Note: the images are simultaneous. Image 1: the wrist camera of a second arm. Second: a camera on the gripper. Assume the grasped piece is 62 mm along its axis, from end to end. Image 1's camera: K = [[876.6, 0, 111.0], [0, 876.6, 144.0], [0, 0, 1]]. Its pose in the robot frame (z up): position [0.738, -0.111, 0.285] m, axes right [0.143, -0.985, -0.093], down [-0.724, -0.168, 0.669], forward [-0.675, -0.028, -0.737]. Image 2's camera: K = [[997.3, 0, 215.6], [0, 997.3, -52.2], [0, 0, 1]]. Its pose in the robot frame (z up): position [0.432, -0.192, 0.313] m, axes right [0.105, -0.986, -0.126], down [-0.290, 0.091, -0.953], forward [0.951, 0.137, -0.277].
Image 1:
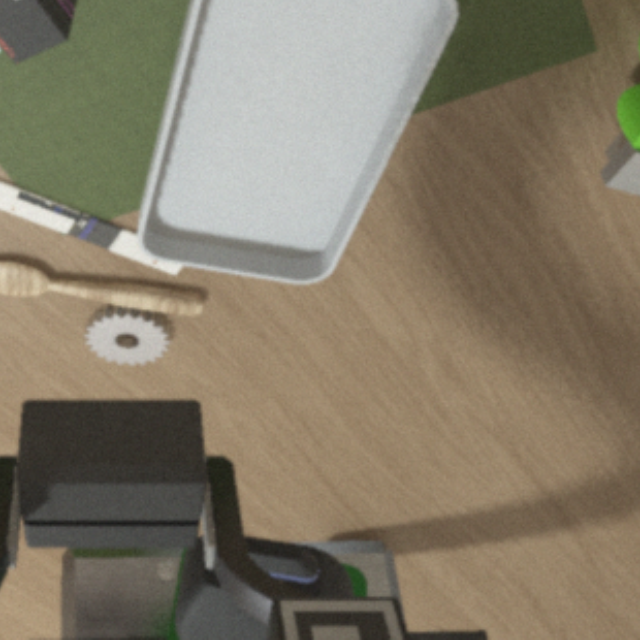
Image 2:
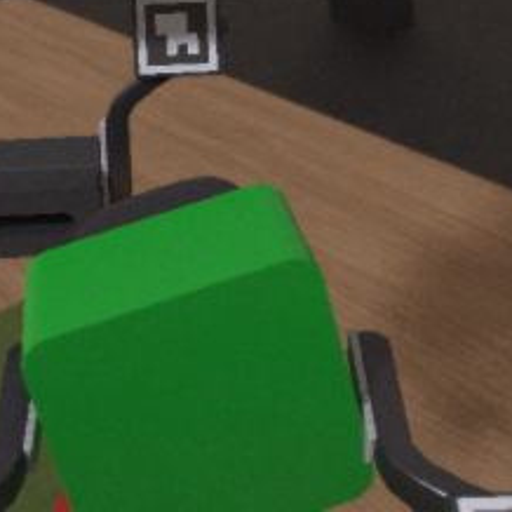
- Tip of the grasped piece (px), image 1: (262, 546)
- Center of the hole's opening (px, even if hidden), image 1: (111, 506)
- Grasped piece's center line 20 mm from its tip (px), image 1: (263, 598)
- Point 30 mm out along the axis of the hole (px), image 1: (111, 578)
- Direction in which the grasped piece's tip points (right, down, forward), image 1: [-0.13, -0.76, -0.64]
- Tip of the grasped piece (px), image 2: (155, 195)
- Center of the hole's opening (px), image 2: (25, 225)
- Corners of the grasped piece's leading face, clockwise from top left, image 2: (120, 199), (187, 178), (191, 191), (124, 213)
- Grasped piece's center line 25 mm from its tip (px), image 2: (171, 267)
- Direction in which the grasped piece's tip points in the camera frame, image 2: [-0.16, -0.23, 0.96]
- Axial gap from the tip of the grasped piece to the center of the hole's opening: 1.9 mm
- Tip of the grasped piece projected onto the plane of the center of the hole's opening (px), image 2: (156, 190)
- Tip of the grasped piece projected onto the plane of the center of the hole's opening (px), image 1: (263, 541)

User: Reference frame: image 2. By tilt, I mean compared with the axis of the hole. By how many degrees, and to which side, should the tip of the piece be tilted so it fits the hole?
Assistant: 6.6° to the right

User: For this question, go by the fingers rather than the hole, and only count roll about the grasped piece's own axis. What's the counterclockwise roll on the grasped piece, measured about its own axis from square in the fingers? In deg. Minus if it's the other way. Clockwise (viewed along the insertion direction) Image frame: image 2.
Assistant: 14.0

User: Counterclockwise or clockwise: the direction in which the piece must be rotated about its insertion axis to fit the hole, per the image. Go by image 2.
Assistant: clockwise

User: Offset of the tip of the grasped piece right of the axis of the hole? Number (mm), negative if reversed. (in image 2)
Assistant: 23.3

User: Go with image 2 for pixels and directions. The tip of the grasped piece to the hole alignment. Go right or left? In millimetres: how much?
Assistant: 23.3 mm left

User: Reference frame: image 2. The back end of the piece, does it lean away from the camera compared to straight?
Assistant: No

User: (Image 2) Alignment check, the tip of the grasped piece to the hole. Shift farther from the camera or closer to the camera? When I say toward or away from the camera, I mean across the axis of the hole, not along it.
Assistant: Farther

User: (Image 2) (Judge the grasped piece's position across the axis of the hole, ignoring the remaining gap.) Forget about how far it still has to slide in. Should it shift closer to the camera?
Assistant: No
